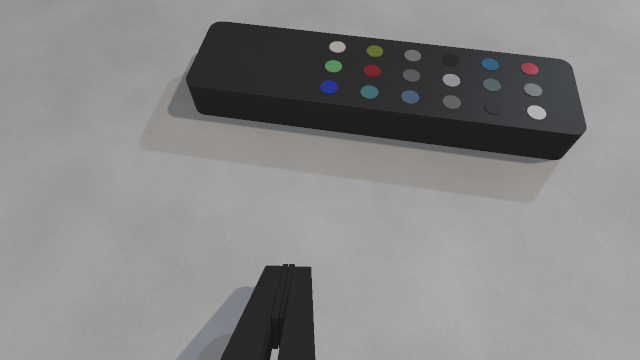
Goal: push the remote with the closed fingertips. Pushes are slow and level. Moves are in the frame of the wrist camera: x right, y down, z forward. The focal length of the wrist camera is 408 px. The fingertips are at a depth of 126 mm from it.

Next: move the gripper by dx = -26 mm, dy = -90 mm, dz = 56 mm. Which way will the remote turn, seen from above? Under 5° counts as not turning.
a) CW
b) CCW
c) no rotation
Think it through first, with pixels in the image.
The push goes from [288, 277] to [241, 45].
In the image, it goes mostly up.
The center of mass is at [379, 86]. Projected to the push's height, it's at [380, 81].
The push's line passes left of the center of mass.
Pushing up, left of the center of mass, turns it clockwise.
Answer: a

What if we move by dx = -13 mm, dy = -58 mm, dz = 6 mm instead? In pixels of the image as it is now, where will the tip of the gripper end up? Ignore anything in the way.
[251, 93]

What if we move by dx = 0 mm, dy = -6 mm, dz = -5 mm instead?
[286, 261]
